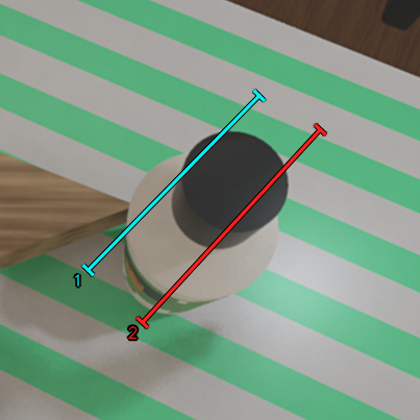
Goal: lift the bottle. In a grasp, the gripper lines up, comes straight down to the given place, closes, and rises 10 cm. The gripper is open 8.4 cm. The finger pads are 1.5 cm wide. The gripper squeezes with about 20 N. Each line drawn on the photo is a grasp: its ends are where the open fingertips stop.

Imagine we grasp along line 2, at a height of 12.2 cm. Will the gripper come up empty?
No.
